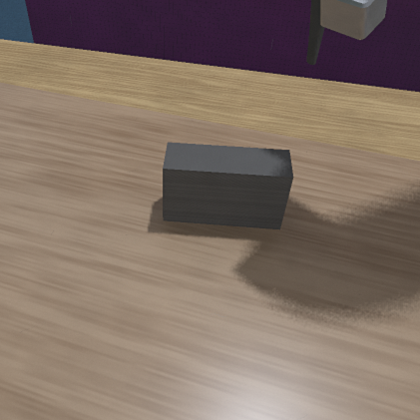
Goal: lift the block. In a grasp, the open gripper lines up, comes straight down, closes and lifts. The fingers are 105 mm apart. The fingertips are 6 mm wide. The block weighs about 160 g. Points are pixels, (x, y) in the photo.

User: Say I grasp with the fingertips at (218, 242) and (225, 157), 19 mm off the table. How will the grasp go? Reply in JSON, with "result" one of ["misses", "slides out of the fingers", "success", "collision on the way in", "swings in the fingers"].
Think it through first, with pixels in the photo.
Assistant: Way in: clear.
The fingers overlap it by 34 mm from their tips.
Width at the pads: 33 mm
Once gripped, the pads press on it head-on.
Weight: about 160 g
Center of mass: (224, 186), 2 mm horizontally from the middle of where it's gripped
The pads can hold that.
Answer: {"result": "success"}
